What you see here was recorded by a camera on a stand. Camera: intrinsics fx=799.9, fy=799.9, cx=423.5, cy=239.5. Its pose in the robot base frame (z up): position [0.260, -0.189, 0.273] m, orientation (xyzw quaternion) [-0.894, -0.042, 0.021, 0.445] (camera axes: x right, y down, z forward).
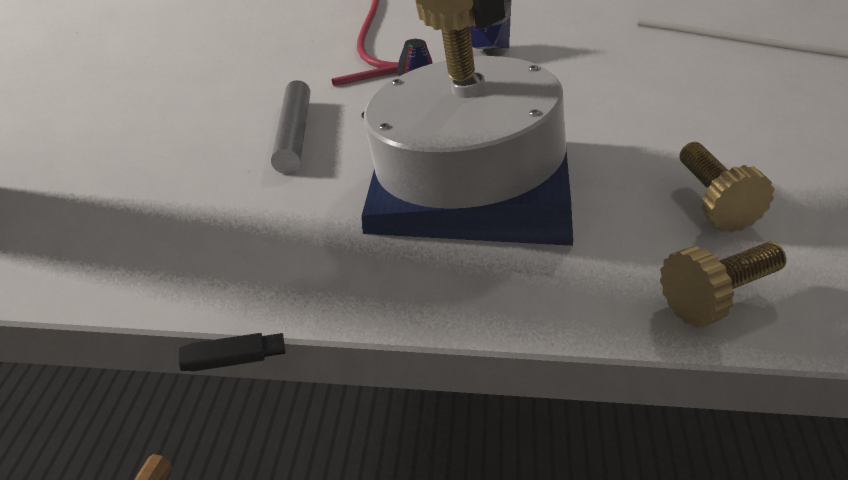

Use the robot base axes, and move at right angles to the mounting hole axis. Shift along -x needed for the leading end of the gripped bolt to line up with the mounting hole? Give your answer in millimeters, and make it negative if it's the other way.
-3
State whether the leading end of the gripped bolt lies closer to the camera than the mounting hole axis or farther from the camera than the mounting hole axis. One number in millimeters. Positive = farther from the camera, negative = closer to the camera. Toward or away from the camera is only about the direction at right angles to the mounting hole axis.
2
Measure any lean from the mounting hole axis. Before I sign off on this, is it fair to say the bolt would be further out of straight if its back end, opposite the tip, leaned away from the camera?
No
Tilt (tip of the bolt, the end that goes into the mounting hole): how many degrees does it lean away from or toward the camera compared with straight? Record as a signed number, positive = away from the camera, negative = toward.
19°
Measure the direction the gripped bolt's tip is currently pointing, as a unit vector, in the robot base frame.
[0.11, 0.33, -0.94]
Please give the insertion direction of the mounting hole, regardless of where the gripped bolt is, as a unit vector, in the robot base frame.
[0.15, 0.00, -0.99]
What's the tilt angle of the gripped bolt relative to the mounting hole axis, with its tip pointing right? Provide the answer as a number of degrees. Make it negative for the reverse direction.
0
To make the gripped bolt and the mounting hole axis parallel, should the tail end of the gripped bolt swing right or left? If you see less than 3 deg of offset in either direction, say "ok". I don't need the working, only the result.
ok
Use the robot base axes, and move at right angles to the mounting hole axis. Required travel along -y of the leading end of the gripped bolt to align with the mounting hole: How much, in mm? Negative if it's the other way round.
2
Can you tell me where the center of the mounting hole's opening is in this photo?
(467, 79)
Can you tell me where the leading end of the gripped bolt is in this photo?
(461, 72)
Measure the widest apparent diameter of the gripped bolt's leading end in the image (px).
25
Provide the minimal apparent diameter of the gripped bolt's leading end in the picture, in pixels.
17
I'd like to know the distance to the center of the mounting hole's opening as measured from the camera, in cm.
47.6 cm
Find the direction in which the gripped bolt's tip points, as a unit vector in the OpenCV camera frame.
[0.14, 0.56, 0.82]
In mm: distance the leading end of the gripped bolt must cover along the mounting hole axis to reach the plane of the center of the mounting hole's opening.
4 mm
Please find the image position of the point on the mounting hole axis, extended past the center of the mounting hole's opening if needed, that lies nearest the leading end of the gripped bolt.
(466, 73)
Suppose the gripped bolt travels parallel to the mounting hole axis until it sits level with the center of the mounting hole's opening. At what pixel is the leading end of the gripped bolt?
(462, 78)
